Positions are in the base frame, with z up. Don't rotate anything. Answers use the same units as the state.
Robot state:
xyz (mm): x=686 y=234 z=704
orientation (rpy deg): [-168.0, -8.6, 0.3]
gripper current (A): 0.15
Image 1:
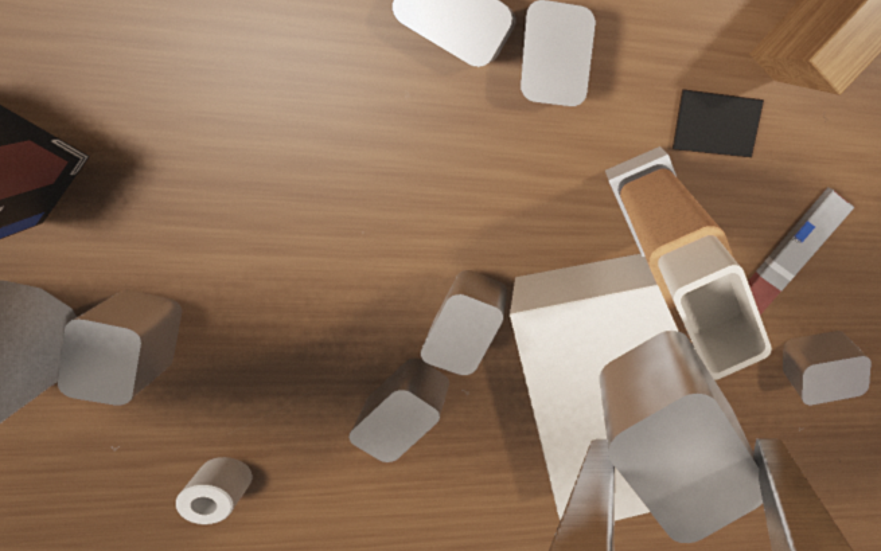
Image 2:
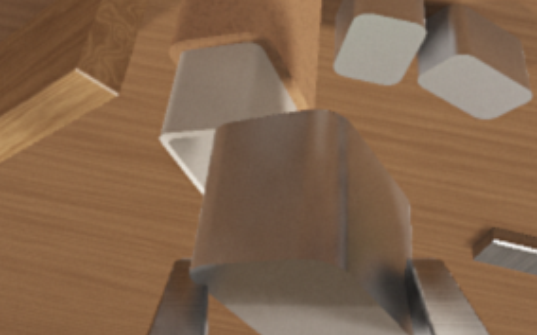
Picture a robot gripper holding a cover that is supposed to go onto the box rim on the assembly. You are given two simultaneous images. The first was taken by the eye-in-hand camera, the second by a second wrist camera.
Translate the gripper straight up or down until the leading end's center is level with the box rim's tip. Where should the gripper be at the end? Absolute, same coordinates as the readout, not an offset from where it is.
x=686 y=234 z=698
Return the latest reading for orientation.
[-168.0, -8.6, 0.3]
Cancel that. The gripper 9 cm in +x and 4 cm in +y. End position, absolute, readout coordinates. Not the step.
x=776 y=274 z=704
